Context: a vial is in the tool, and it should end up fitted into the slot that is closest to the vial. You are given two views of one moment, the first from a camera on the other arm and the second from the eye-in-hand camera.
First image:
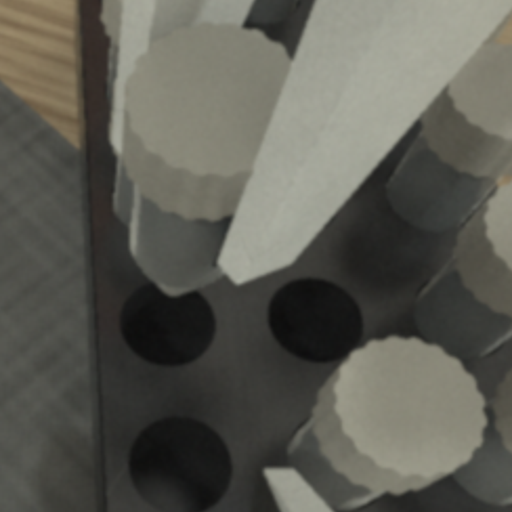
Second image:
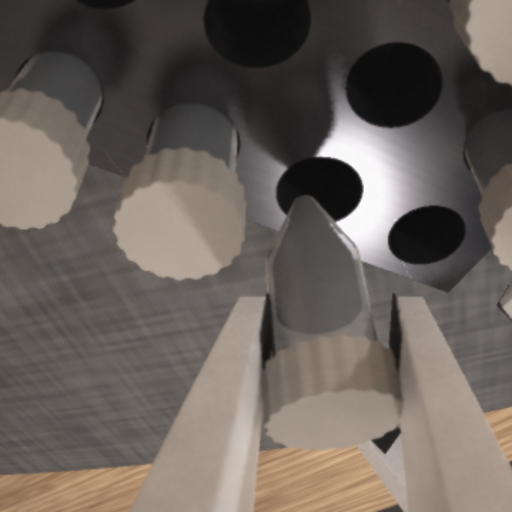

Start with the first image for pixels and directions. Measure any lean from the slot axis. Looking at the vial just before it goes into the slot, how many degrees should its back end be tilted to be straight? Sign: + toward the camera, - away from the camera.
-5°
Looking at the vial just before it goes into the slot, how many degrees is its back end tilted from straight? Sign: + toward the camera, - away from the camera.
+5°
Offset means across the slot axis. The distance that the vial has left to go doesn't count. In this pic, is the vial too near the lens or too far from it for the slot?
Too far
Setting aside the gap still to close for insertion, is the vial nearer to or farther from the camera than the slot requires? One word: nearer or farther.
farther
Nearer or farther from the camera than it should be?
farther
